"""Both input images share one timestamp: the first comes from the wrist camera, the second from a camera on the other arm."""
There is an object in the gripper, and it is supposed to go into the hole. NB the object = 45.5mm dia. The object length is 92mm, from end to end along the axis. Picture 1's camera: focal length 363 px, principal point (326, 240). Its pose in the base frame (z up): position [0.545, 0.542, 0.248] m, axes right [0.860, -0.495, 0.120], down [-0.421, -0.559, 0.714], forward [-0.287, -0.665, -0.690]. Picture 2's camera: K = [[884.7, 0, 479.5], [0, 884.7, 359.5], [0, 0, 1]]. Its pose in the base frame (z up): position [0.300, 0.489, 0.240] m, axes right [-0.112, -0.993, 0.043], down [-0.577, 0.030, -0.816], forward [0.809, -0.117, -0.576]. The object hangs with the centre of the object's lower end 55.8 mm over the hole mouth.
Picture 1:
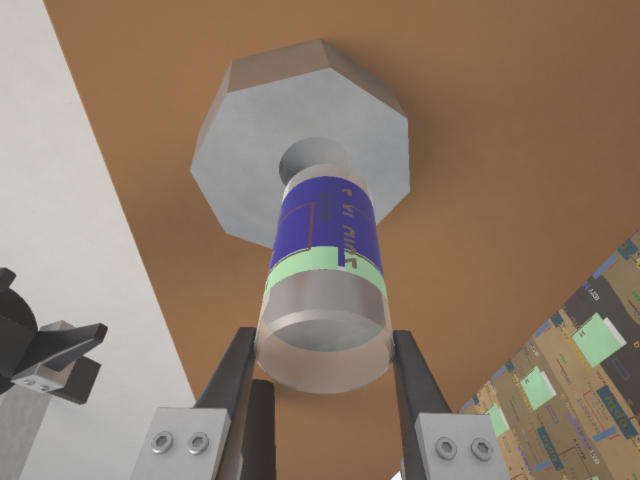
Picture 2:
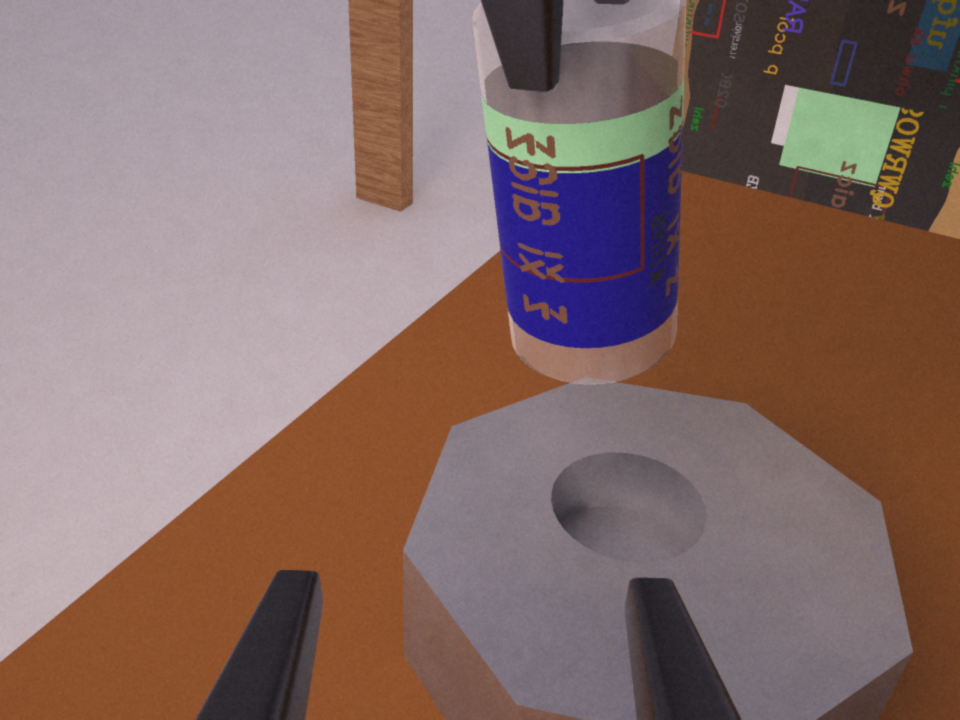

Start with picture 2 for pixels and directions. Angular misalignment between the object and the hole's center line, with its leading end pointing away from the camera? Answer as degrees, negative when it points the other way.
6

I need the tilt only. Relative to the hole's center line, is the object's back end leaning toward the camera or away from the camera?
Toward

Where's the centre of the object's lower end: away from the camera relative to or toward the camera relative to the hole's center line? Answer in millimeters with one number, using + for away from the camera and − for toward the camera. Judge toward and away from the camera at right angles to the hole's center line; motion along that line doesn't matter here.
4.7

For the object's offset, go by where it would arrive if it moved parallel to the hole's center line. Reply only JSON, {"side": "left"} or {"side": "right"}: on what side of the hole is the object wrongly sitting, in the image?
{"side": "left"}
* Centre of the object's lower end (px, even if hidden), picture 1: (327, 202)
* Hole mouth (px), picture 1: (315, 169)
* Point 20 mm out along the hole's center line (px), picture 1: (318, 188)
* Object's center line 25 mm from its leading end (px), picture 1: (326, 231)
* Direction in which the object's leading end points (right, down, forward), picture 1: [0.01, -0.63, 0.77]
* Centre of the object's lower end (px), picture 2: (593, 335)
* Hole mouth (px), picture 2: (628, 503)
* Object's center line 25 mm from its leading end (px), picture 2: (589, 260)
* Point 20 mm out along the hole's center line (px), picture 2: (637, 454)
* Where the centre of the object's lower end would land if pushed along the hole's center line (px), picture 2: (572, 482)
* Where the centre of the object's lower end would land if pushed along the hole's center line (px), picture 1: (316, 144)

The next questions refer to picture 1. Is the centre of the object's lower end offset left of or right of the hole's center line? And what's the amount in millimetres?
3.7 mm right

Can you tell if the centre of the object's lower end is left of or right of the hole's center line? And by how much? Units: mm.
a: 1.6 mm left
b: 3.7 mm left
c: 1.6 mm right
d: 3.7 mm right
d
